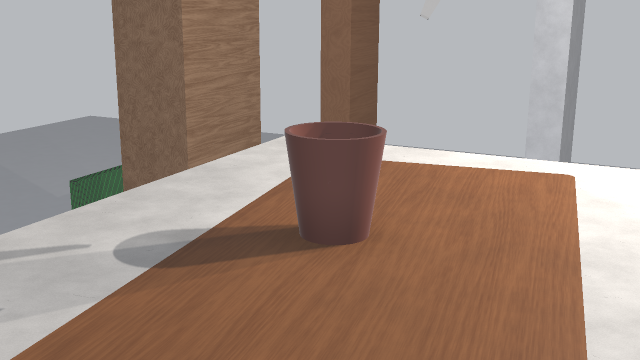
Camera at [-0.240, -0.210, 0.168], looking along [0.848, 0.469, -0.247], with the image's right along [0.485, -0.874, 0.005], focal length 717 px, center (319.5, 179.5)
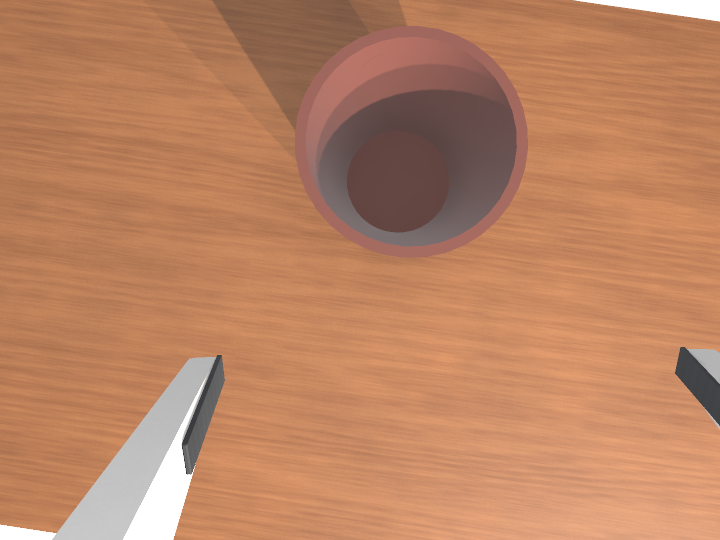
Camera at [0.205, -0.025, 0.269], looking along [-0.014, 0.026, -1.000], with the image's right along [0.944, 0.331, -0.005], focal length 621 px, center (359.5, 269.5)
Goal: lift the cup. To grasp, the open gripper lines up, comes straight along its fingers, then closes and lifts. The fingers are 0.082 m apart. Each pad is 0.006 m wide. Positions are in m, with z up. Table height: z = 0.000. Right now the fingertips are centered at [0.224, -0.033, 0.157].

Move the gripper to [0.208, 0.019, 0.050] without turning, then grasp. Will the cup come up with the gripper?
Yes
